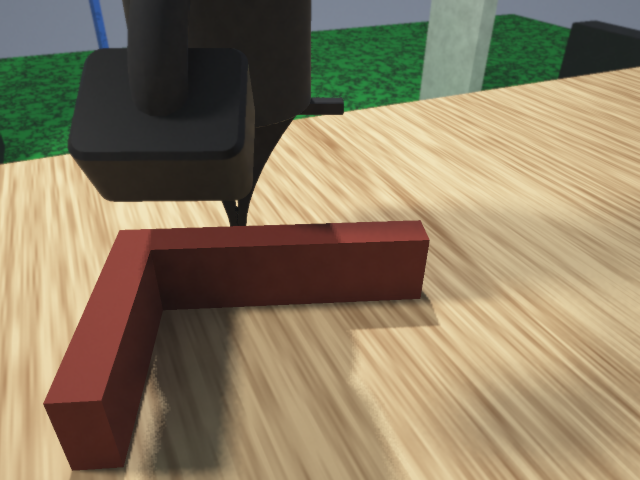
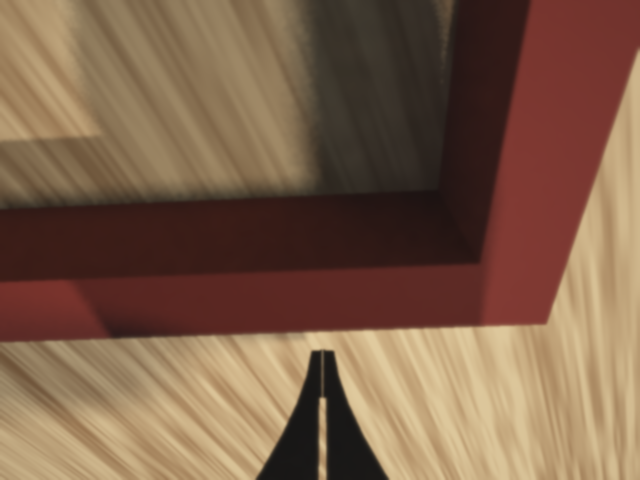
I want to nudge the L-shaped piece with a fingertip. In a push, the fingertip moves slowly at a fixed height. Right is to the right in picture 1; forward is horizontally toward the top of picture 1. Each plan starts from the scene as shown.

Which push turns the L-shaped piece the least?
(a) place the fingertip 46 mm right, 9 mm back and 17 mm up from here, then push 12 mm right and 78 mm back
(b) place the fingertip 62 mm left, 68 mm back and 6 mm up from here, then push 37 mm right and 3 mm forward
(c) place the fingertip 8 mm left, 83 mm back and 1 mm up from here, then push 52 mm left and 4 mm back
(b)

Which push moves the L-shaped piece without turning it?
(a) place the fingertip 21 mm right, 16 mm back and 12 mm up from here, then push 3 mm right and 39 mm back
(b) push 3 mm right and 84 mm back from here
(b)

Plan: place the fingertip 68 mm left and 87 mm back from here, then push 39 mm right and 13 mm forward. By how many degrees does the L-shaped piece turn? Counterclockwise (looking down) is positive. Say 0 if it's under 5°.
0

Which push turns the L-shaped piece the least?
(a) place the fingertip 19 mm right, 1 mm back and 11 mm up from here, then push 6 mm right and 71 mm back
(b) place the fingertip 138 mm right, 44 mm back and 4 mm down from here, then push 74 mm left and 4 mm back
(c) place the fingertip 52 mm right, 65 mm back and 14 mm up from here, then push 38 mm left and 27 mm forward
(b)

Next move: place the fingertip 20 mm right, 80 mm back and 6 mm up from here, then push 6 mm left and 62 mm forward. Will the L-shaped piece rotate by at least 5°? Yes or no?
Yes

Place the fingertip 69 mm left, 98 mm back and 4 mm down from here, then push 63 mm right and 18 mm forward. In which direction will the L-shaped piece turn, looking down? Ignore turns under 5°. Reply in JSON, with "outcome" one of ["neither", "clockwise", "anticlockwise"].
{"outcome": "anticlockwise"}
